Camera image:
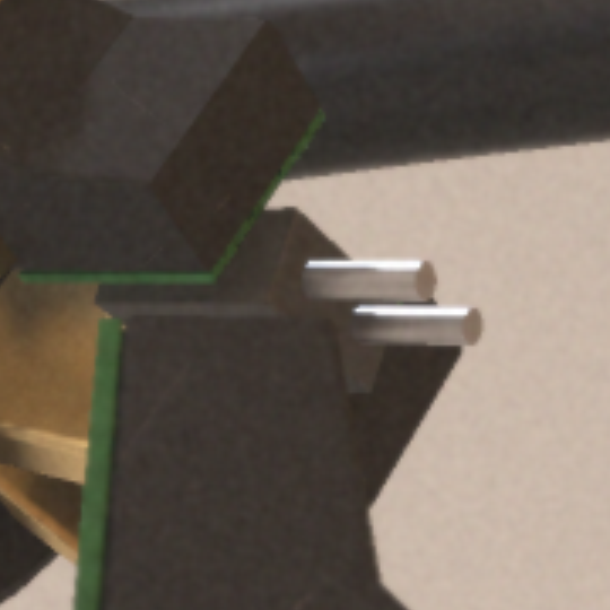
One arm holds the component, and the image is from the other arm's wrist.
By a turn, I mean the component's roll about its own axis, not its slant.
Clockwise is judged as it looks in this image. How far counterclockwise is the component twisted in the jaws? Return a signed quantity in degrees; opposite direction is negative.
17

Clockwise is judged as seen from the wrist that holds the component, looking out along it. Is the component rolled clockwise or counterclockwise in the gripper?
Clockwise

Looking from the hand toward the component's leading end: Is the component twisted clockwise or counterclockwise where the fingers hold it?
Clockwise
